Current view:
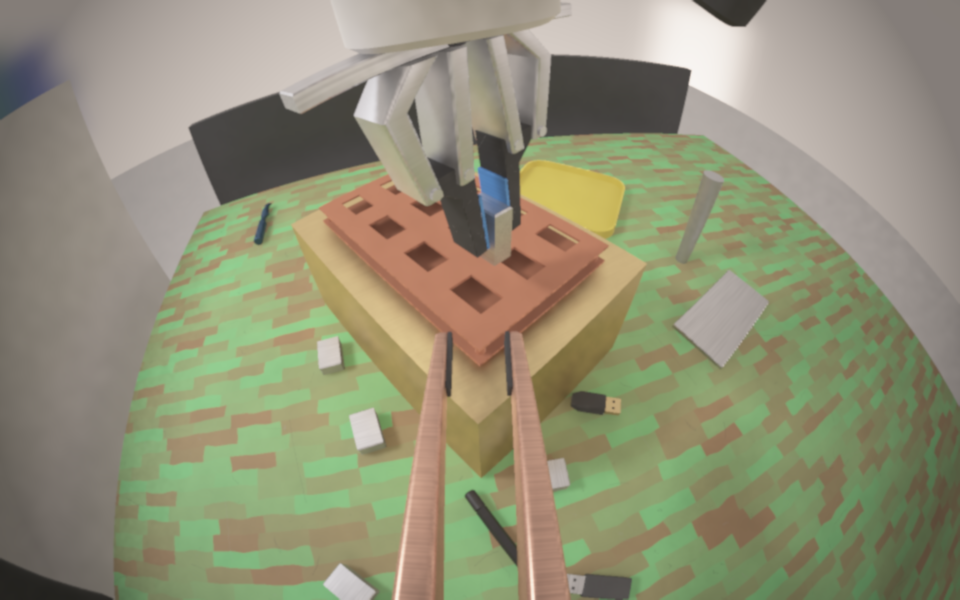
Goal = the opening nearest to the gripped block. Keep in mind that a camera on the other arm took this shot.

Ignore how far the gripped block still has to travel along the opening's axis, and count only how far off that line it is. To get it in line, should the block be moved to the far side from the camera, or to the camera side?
To the camera side, 9 mm.

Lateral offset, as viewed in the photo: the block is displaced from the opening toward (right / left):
Right

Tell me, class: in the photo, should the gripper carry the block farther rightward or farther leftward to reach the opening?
It should carry it farther leftward.
